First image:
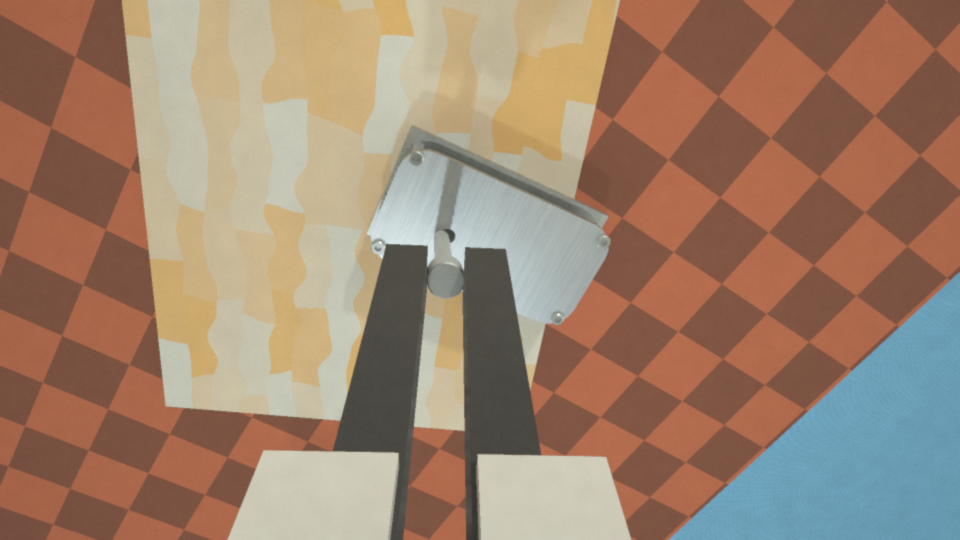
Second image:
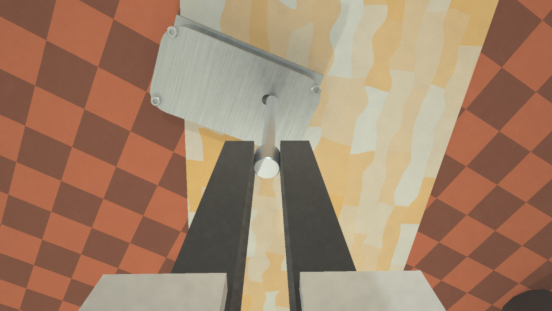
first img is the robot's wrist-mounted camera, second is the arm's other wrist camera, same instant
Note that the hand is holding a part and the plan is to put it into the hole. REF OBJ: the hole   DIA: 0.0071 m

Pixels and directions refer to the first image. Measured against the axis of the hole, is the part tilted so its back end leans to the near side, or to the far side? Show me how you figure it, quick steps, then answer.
Tip at x=441, y=237
50 mm back along its center line: x=444, y=264
If it were straight, that would be at x=439, y=287
The difference has a component of 21.8 px to the near side
At about 2.47 px/mm, that's 21.8 / 2.47 = 8.8 mm
Its back end leans asin(8.8 / 50) = 10° that way, so its tip points to the far side
Answer: Near side

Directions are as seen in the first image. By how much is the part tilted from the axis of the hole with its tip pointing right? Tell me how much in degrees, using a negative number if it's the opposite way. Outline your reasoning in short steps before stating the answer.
Tip at x=441, y=237
50 mm back along its center line: x=444, y=264
If it were straight, that would be at x=439, y=287
The difference has a component of 4.2 px right
At about 2.74 px/mm, that's 4.2 / 2.74 = 1.5 mm
Its back end leans asin(1.5 / 50) = 2° that way, so its tip points left
Answer: -2

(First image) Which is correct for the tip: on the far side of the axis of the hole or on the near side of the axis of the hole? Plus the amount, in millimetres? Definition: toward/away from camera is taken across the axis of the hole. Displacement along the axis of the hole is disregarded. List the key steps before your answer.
The first image: tip at x=441, y=237, hole at x=447, y=236
The second image: tip at x=271, y=99, hole at x=267, y=99
Let g be the gap along the axis, d the offset away from the first image's camera, and s the offset to the right in the first image
s ≈ -2.9 mm
In the first image it looks 0.8 mm out along the axis: 0.36 g + 0.93 d + 0.02 s = 0.8
In the second image it looks -0.1 mm out along the axis: 0.27 g - 0.96 d + 0.09 s = -0.1
Solving: g = 1.6 mm, d = 0.3 mm
Answer: Far side, 0.3 mm
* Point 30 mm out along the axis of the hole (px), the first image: x=447, y=263
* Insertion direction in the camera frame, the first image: [-0.05, -0.42, 0.91]
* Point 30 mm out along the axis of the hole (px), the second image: x=266, y=114
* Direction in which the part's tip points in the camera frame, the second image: [0.02, -0.58, 0.81]
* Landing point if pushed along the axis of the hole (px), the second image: x=271, y=99
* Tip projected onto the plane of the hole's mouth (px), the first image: x=441, y=236

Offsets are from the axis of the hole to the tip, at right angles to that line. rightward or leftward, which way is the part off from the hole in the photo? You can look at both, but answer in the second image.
rightward

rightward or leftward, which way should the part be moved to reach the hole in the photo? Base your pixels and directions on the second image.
leftward
